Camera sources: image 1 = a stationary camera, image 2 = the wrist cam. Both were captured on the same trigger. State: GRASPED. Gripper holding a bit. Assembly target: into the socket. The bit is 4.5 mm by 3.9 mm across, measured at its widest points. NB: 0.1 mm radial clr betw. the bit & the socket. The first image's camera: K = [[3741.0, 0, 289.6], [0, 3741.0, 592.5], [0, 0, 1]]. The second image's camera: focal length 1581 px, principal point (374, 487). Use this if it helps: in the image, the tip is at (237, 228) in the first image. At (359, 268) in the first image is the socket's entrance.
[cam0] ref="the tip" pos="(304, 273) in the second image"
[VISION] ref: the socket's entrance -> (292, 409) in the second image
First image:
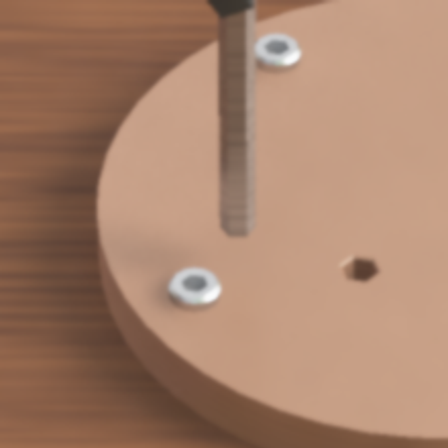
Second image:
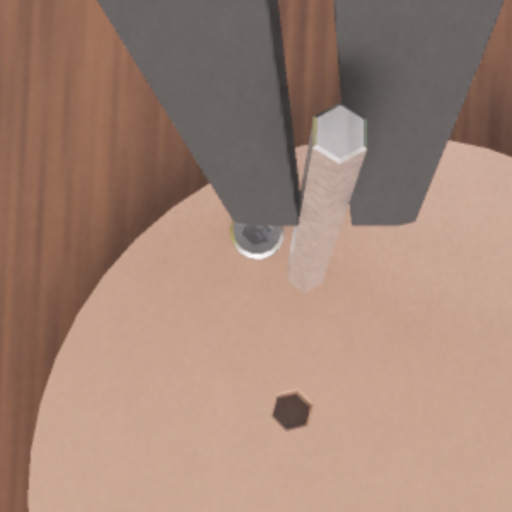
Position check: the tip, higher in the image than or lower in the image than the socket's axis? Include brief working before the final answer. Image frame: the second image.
Tip at (304, 273), socket at (292, 409)
Gap along the axis ≈ 6.0 mm
Pushed straight in, it lands at (302, 281)
Its miss has a component of 128.8 px toward the top of the picture
Scale that way ≈ 8.56 px/mm
Offset = 128.8 / 8.56 = 15.0 mm
=> higher

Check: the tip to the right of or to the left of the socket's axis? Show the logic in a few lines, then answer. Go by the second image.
Tip at (304, 273), socket at (292, 409)
Gap along the axis ≈ 6.0 mm
Pushed straight in, it lands at (302, 281)
Its miss has a component of 10.6 px right
Scale that way ≈ 8.58 px/mm
Offset = 10.6 / 8.58 = 1.2 mm
=> right

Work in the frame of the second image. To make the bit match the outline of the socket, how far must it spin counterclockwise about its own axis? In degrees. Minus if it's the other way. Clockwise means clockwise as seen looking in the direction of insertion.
-14
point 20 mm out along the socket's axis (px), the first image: (363, 143)
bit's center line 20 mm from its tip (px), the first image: (237, 100)
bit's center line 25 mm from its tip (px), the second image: (314, 233)
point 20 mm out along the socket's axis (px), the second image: (297, 396)
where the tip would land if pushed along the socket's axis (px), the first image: (237, 264)

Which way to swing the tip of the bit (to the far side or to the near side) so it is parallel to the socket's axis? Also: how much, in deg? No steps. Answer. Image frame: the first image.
0 degrees
